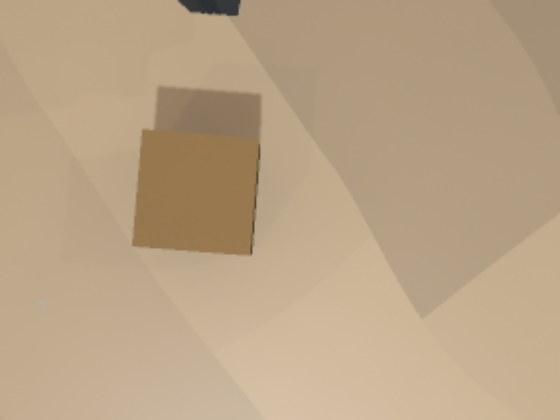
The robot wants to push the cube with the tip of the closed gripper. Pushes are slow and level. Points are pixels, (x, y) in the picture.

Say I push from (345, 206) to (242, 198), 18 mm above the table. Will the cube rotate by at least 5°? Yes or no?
No
